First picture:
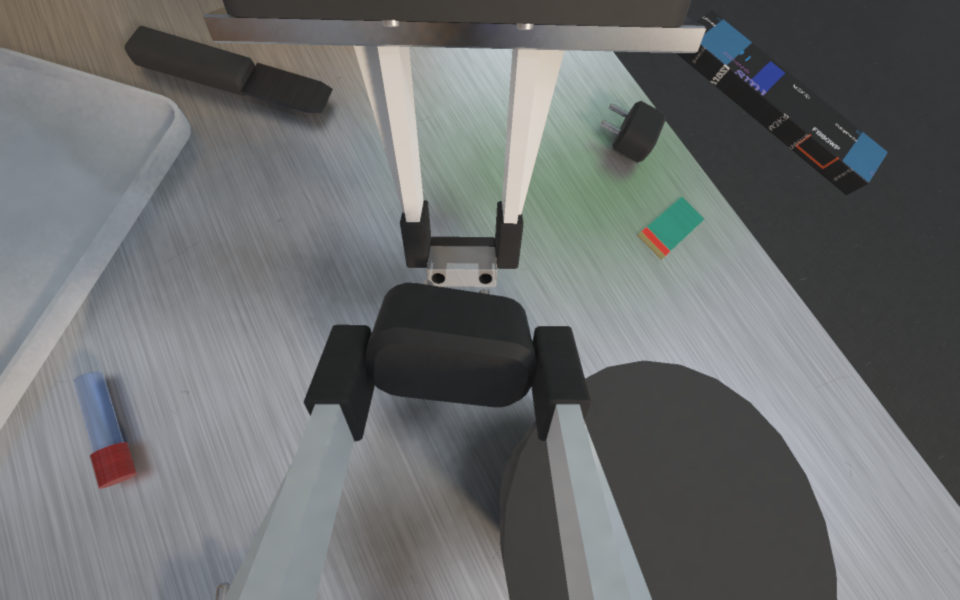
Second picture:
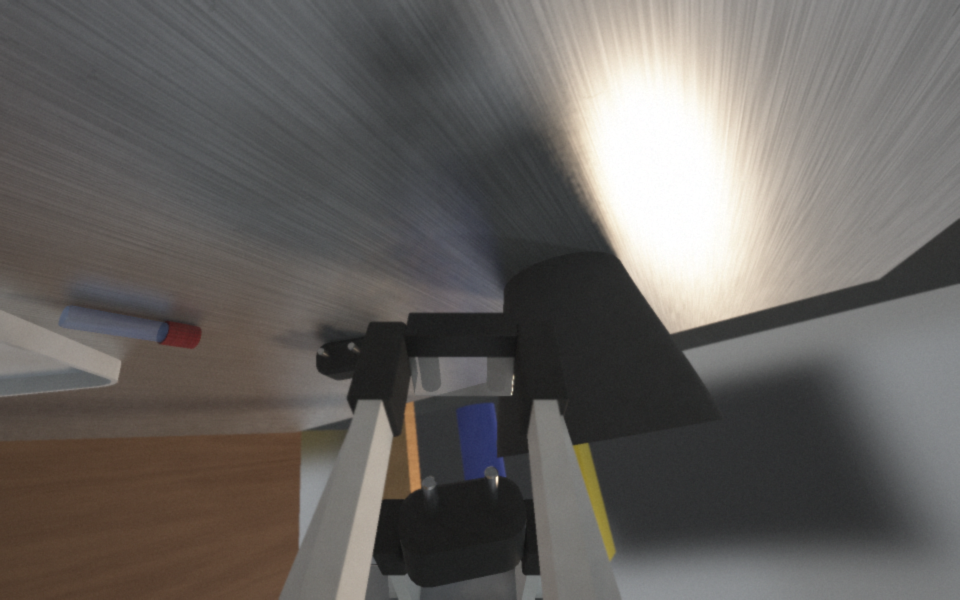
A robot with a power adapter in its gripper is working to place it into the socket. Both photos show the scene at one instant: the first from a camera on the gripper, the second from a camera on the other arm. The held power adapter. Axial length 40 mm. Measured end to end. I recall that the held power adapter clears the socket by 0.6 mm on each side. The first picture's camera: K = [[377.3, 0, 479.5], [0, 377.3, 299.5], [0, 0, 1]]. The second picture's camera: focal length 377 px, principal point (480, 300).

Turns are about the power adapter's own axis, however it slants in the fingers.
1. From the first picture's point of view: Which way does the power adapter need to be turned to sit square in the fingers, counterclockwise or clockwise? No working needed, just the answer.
counterclockwise
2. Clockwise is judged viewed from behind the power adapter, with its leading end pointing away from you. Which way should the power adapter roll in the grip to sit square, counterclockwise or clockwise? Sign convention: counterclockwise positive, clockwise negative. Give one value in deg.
+10
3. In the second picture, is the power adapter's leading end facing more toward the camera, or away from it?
toward
